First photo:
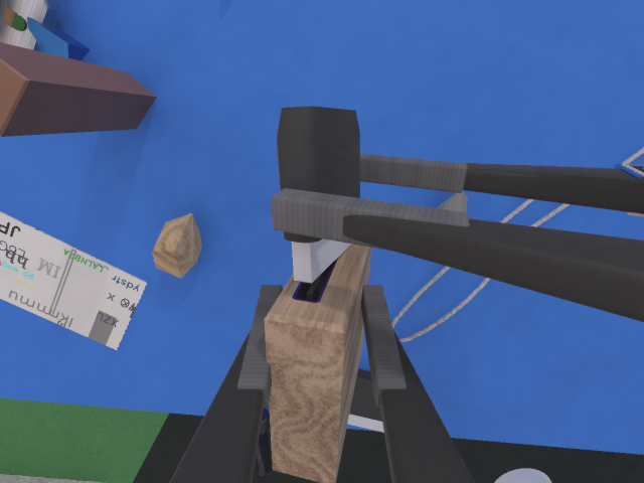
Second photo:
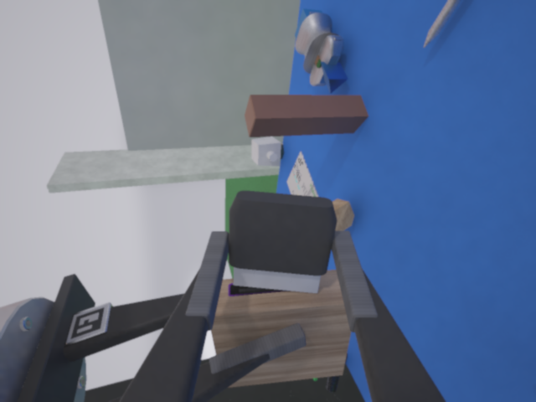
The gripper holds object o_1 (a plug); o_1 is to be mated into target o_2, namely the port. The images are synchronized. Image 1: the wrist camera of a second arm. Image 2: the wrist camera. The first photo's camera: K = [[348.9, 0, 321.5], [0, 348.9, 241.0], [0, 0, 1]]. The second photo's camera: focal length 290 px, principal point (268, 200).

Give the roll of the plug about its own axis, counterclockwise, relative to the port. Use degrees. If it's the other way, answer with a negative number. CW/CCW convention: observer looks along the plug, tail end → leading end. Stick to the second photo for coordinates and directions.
-9.0

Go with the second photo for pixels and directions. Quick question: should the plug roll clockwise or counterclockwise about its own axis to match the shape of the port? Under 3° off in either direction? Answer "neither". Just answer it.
Counterclockwise

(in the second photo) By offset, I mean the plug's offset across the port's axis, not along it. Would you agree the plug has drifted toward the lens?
Yes

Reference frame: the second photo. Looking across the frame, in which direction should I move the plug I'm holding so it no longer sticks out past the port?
To the left.

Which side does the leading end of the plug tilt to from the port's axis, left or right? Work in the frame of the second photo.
Left

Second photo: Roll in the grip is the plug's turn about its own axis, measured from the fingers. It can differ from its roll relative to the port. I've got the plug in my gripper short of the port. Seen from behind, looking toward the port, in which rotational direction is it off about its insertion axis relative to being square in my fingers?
Clockwise

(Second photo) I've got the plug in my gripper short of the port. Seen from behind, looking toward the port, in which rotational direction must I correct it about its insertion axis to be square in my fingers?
Counter-clockwise

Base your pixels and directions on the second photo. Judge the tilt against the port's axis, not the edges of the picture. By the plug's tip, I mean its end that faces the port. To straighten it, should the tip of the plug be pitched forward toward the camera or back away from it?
The tip should be pitched back away from the camera.

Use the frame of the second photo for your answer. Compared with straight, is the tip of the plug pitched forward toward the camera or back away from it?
The tip is pitched forward toward the camera.
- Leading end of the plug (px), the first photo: (328, 258)
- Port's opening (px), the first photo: (322, 265)
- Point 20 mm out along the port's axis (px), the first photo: (324, 198)
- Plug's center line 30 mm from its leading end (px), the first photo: (324, 149)
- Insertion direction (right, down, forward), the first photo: [-0.02, 0.91, 0.42]
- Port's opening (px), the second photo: (271, 286)
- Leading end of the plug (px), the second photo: (275, 285)
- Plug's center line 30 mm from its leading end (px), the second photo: (282, 222)
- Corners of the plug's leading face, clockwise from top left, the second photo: (235, 277), (316, 285), (317, 293), (233, 285)
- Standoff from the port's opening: 2 mm
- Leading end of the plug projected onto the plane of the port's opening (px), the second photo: (275, 288)
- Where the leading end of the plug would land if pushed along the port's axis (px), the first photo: (328, 264)

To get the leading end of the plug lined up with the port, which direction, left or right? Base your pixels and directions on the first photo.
Left

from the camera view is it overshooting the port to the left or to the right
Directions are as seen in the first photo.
to the right
